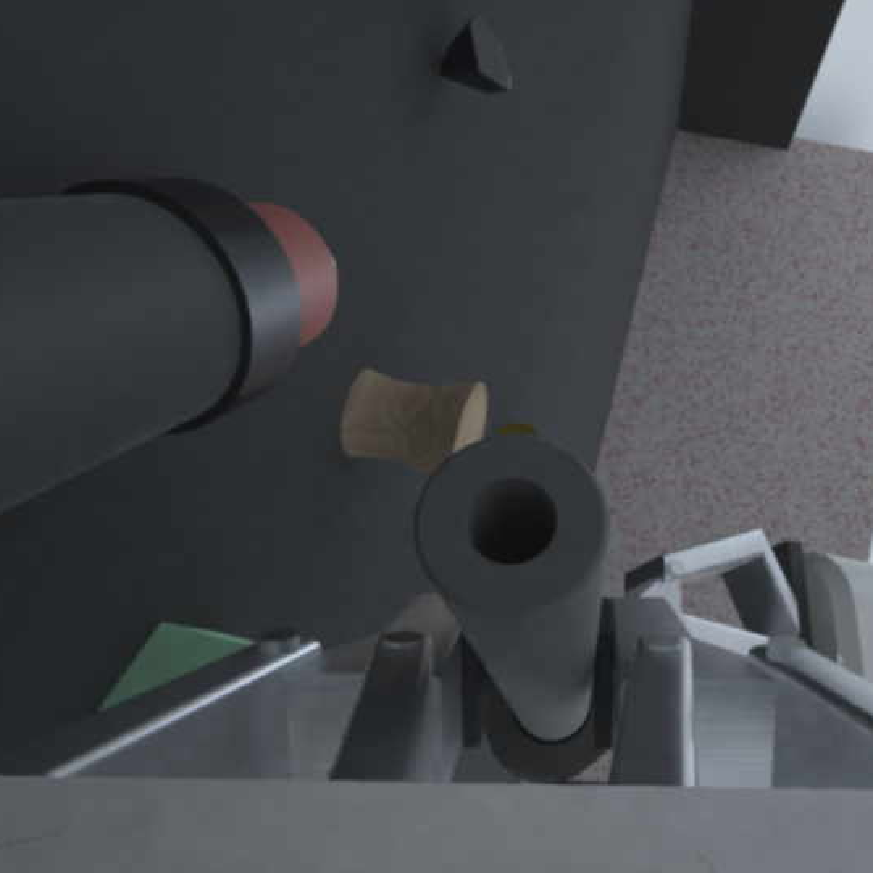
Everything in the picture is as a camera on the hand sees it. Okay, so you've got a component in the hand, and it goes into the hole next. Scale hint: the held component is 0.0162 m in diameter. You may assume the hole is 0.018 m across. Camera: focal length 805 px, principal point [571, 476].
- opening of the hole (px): [551, 702]
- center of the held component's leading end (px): [552, 700]
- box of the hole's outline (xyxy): [510, 661, 591, 744]
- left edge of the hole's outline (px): [510, 702]
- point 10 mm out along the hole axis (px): [553, 695]
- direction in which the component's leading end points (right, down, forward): [0.01, 0.38, 0.92]

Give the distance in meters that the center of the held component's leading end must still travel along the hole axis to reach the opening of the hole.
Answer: Hard to tell from nearly end-on: probably 0.0000 to 0.0180 m. A side view would help.
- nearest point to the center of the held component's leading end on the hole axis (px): [552, 700]
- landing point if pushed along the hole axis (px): [551, 703]

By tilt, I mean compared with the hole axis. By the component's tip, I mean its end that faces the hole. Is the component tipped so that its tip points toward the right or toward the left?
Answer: Its tip points toward the right.

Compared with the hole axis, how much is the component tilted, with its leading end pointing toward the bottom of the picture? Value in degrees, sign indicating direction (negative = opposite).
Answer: -1
